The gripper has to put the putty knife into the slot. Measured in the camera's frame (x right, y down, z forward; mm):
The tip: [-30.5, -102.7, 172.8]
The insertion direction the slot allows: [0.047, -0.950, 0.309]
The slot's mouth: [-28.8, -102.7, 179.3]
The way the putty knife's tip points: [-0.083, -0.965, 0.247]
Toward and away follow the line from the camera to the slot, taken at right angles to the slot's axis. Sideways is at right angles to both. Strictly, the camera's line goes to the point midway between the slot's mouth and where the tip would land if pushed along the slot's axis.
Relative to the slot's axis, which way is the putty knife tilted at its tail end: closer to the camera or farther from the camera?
Farther
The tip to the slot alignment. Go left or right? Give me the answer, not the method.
Right
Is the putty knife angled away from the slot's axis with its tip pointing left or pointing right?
Left
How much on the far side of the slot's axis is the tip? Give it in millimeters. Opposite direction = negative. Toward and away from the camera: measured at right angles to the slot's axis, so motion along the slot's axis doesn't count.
-5
